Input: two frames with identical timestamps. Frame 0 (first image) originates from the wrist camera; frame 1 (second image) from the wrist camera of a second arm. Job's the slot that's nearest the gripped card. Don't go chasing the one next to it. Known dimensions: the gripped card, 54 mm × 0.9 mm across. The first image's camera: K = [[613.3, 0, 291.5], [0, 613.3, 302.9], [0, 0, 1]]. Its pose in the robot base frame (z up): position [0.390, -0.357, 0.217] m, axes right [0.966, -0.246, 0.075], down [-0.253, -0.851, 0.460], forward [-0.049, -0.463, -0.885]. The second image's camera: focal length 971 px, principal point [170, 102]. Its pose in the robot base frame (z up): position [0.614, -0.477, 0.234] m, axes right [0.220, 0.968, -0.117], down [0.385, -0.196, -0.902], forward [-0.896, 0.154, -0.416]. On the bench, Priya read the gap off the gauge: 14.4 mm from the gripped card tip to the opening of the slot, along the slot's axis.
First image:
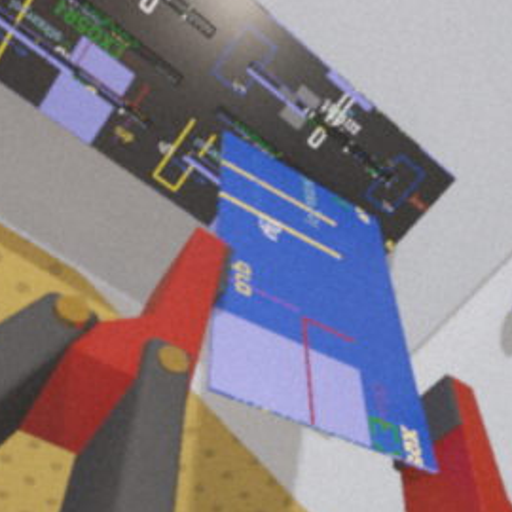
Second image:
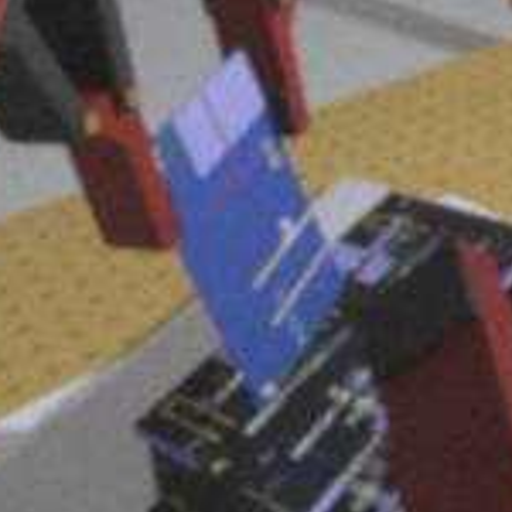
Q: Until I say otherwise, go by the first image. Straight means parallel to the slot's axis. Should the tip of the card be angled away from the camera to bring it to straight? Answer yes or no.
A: yes
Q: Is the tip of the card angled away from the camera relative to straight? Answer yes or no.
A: no
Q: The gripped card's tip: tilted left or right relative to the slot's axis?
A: right
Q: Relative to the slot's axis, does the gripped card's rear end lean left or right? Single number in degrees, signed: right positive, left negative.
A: -6.3
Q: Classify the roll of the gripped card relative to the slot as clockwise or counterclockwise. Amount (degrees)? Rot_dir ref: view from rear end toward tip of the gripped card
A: counterclockwise, 4.6 degrees
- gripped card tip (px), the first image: [305, 178]
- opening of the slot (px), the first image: [291, 168]
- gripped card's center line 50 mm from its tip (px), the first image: [318, 301]
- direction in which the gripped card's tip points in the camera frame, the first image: [-0.05, -0.70, 0.71]
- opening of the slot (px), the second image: [304, 377]
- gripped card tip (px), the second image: [305, 345]
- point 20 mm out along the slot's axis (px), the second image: [300, 324]
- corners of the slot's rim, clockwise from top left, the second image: [348, 327], [354, 329], [254, 434], [248, 431]
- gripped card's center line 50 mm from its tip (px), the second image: [240, 209]
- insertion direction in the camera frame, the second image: [0.12, 0.90, 0.42]
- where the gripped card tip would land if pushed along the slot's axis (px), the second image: [308, 383]
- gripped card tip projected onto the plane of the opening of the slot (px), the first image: [300, 165]
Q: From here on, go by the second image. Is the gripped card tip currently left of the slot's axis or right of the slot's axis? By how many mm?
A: right, 1.0 mm
